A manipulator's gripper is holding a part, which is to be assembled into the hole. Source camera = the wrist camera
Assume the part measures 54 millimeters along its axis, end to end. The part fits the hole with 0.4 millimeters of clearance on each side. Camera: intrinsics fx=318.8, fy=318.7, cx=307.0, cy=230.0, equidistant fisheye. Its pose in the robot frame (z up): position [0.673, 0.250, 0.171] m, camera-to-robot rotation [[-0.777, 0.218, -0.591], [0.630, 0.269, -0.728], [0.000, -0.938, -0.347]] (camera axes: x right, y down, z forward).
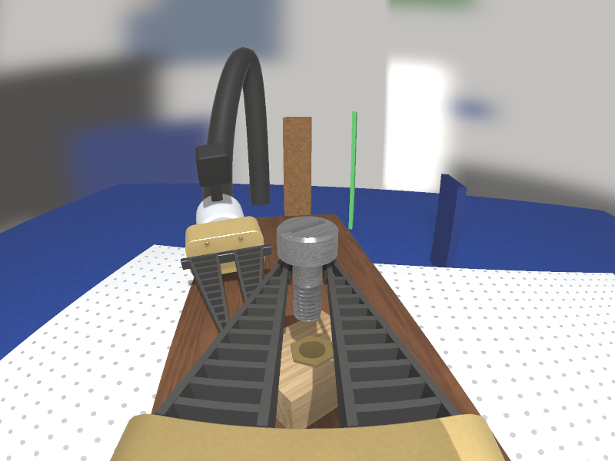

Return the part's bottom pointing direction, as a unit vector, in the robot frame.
[-0.04, -0.05, -1.00]
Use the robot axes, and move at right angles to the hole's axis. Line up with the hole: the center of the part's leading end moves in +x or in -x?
-x
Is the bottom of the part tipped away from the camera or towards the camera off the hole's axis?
Away
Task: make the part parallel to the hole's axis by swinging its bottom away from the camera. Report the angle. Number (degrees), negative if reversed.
-3
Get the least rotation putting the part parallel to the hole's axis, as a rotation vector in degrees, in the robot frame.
[3, -2, 0]
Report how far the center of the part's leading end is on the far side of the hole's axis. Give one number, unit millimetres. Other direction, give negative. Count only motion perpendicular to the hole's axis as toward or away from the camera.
-1
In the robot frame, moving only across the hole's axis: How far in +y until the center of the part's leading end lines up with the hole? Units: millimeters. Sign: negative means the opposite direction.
1
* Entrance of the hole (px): [312, 349]
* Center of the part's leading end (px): [307, 313]
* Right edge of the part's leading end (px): [320, 313]
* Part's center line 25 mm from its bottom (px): [307, 276]
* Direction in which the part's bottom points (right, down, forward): [0.00, 0.92, 0.40]
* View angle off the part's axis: 51°
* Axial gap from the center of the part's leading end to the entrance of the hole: 29 mm
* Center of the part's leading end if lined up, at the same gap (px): [312, 312]
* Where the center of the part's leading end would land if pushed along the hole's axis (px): [307, 350]
